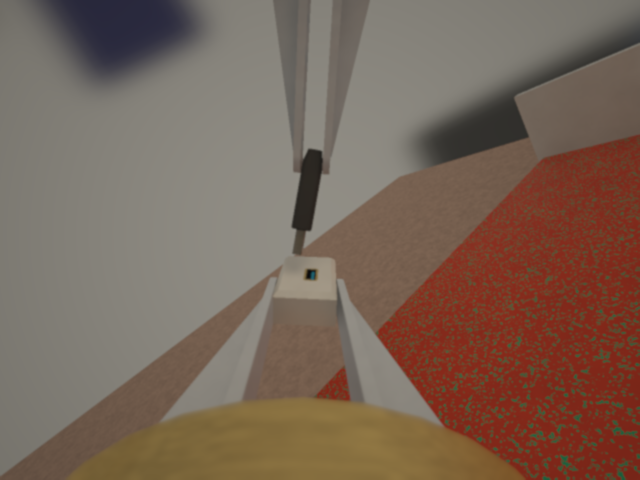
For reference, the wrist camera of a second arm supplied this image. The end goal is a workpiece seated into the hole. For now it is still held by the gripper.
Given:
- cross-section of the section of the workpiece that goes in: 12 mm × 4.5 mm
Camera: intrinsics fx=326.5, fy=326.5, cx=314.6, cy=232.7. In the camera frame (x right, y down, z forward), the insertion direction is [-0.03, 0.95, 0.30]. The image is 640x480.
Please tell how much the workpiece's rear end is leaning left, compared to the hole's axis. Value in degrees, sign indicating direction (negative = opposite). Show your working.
Tip at (297, 253)
50 mm back along its center line: (315, 151)
If it were straight, that would be at (298, 148)
The difference has a component of 16.7 px right
At about 2.15 px/mm, that's 16.7 / 2.15 = 7.8 mm
Its rear end leans asin(7.8 / 50) = 9° that way, so its tip points left
Final answer: -9
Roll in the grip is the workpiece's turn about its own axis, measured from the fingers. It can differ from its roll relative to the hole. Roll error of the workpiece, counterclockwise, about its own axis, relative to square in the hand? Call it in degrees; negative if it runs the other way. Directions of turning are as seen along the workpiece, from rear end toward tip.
1
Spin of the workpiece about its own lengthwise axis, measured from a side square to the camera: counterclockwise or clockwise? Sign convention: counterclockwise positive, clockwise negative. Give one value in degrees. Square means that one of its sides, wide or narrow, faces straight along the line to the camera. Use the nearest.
-3
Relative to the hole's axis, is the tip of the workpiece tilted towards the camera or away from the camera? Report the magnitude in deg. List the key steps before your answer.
If it were straight, the workpiece would be seen about 69° from end-on
It's seen about 82° from end-on
Its rear end leans 82 - 69 = 13° away from the camera, so its tip points towards the camera
Final answer: 13° towards
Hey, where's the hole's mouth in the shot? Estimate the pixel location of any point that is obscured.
(311, 274)
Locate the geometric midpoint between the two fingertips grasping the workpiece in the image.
(311, 173)
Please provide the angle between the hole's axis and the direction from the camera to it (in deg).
65
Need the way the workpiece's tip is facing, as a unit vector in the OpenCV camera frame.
[-0.18, 0.98, 0.06]
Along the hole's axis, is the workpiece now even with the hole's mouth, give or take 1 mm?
No
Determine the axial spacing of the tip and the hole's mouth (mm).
10.2
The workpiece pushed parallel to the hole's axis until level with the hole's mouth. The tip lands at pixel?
(297, 272)
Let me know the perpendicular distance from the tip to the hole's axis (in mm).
7.3
